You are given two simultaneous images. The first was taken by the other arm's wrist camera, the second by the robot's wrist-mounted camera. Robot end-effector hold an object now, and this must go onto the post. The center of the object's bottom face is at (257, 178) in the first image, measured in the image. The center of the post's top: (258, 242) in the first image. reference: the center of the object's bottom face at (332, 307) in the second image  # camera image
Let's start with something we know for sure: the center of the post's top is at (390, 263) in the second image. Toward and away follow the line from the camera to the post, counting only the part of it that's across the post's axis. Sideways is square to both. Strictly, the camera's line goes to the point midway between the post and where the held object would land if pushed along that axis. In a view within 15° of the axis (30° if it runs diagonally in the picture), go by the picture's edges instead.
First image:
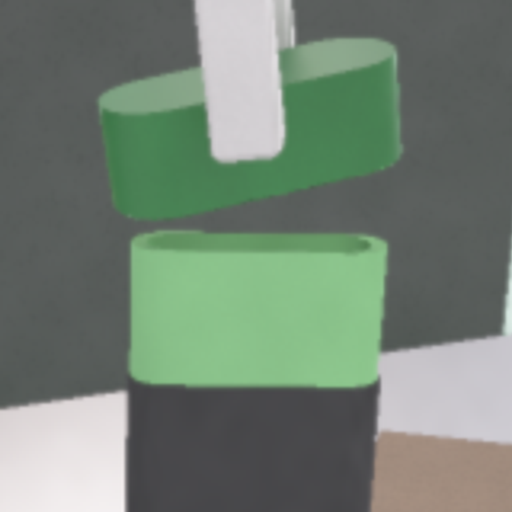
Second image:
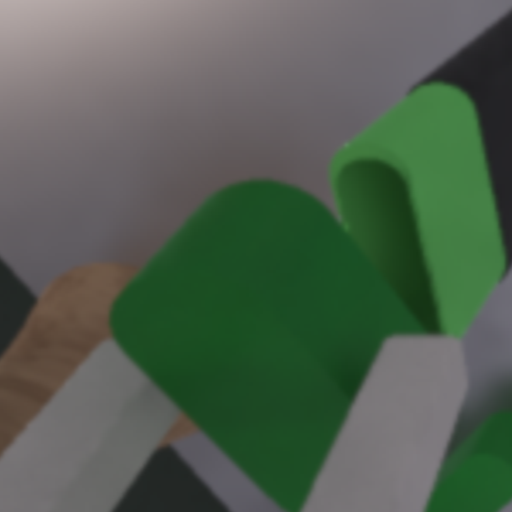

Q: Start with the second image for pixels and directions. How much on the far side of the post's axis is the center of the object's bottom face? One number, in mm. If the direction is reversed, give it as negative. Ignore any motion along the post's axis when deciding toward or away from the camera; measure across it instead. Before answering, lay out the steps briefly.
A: The second image: leading end at (332, 307), post at (390, 263)
The first image: leading end at (257, 178), post at (258, 242)
Let g be the gap along the axis, d the offset away from the second image's camera, and s the offset to the right in the second image
s ≈ -2.1 mm
In the second image it looks 8.6 mm out along the axis: 0.71 g + 0.71 d + 0.01 s = 8.6
In the first image it looks 10.0 mm out along the axis: 0.97 g + 0.16 d - 0.17 s = 10.0
Solving: g = 9.5 mm, d = 2.6 mm
=> 2.6
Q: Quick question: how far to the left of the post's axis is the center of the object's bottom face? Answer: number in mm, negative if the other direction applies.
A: 2.1
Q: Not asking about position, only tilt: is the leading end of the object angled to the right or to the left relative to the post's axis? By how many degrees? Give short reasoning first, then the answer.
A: Leading end at (332, 307)
10 mm back along its center line: (297, 366)
If it were straight, that would be at (285, 358)
The difference has a component of 14.5 px to the right
At about 7.78 px/mm, that's 14.5 / 7.78 = 1.9 mm
Its rear end leans asin(1.9 / 10) = 11° that way, so its leading end points to the left
=> Left, 11°
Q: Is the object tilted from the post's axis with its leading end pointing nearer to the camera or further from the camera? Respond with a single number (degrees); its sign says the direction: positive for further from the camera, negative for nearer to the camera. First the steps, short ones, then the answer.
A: Leading end at (332, 307)
10 mm back along its center line: (297, 366)
If it were straight, that would be at (285, 358)
The difference has a component of 0.6 px further from the camera
At about 6.0 px/mm, that's 0.6 / 6.0 = 0.1 mm
Its rear end leans asin(0.1 / 10) = 1° that way, so its leading end points nearer to the camera
=> -1
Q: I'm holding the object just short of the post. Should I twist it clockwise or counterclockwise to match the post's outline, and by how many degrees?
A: Clockwise, 16 degrees.
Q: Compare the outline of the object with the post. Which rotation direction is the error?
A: Counterclockwise
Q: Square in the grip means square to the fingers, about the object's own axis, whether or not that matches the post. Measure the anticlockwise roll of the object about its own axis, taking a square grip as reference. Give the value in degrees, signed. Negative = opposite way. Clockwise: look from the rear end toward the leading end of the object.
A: 24
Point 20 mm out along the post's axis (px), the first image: (264, 113)
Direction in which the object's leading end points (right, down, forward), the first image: [0.14, 0.85, 0.50]
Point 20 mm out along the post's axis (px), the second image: (306, 358)
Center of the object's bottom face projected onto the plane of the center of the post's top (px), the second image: (370, 266)
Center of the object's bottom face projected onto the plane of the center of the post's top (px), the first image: (255, 237)
